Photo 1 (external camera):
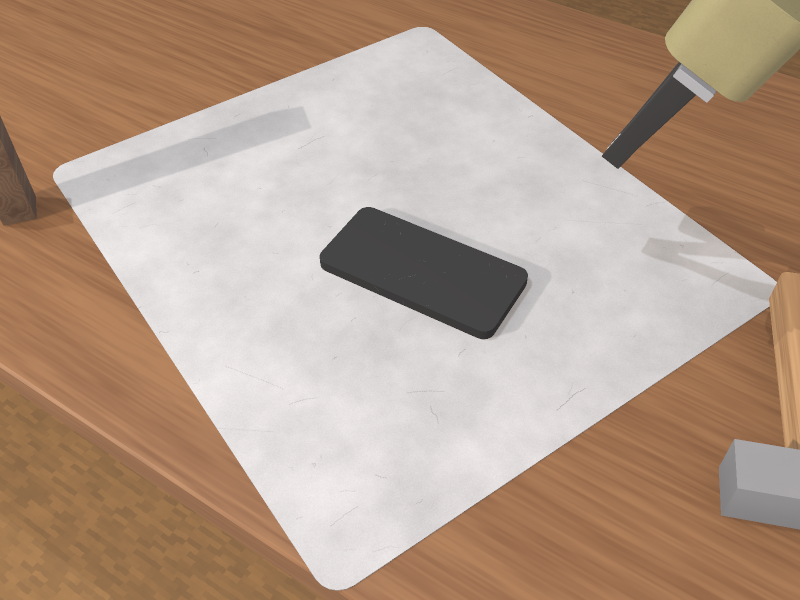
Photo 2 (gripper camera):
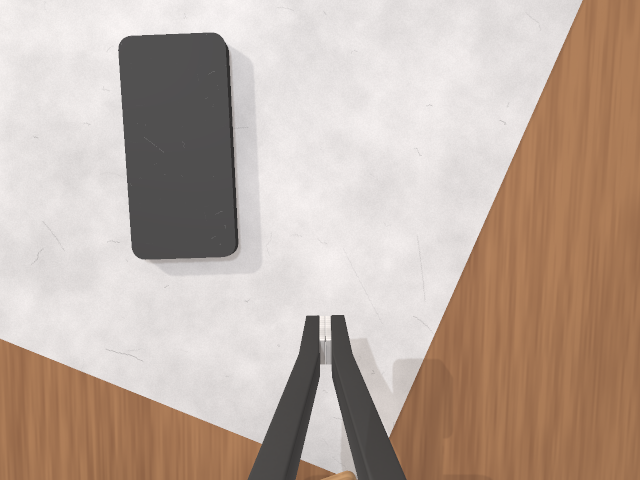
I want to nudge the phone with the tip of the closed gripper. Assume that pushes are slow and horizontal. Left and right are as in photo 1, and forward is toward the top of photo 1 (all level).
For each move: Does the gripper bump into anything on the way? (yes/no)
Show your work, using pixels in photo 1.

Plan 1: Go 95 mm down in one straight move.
Path of the gripper's tip: [614, 155] to [591, 255]
Height above the table: 82 mm to -12 mm
After 80 mm, a finger hits the table at [606, 240].
Answer: yes
